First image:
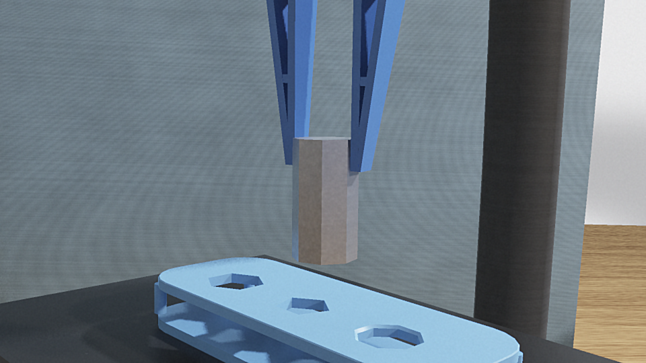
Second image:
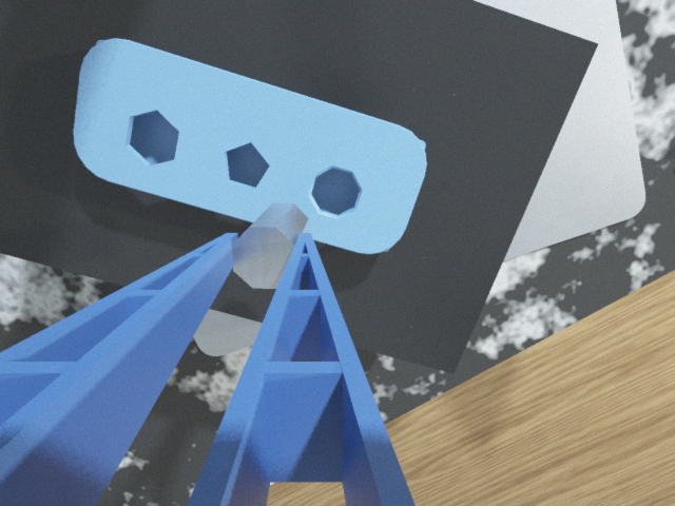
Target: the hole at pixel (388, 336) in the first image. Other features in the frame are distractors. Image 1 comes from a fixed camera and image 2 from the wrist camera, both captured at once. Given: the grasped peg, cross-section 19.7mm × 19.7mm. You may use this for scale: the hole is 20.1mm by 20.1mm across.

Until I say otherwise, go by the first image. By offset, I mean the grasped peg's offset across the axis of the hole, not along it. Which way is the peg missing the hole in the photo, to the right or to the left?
It's missing it to the left.

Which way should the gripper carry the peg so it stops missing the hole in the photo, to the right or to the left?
It should carry it to the right.

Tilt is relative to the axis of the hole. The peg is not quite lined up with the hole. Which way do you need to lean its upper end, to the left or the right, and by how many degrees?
To the right, 2°

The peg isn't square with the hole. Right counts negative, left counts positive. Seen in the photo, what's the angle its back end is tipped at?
2°

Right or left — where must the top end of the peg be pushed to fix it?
It must be pushed to the right.
